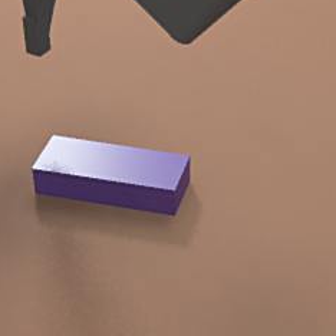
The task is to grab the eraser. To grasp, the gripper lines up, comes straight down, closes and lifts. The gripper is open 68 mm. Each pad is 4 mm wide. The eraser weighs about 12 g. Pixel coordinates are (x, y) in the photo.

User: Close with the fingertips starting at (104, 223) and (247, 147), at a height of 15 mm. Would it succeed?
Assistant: No
